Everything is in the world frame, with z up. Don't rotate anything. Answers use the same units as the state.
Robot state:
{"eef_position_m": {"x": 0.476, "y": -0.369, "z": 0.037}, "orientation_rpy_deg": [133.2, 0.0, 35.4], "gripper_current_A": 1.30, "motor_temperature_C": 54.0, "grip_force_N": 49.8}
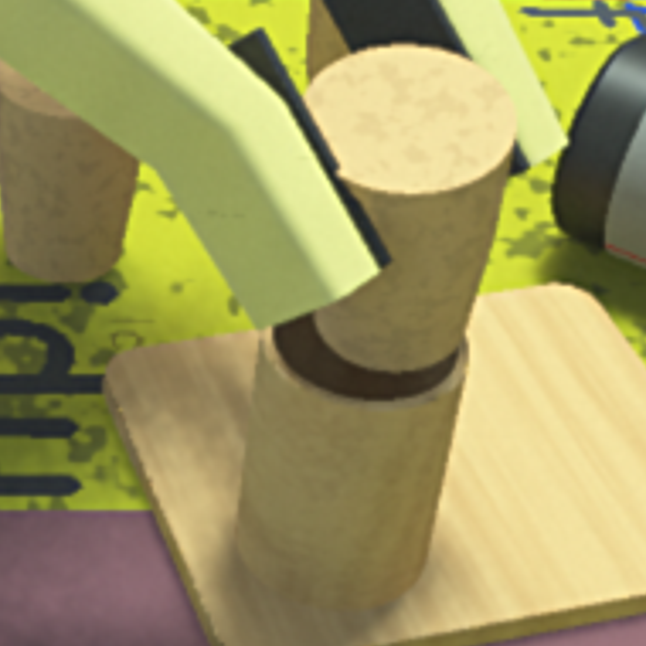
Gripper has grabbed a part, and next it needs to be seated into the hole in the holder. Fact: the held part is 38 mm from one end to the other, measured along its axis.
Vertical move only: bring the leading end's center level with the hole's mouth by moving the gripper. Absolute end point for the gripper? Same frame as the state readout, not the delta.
{"x": 0.476, "y": -0.369, "z": 0.035}
